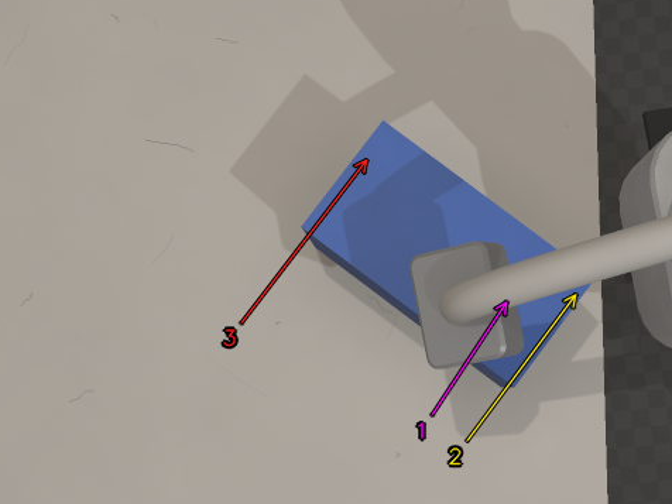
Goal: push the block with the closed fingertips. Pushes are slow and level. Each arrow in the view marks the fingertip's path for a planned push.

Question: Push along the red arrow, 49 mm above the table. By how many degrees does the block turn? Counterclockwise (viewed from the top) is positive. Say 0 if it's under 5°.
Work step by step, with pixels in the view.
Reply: The push goes from (241, 323) to (366, 160).
In the view, it goes mostly up.
The center of mass is at (445, 261).
The push's line passes left of the center of mass.
Pushing up, left of the center of mass, turns it clockwise.
Answer: -33
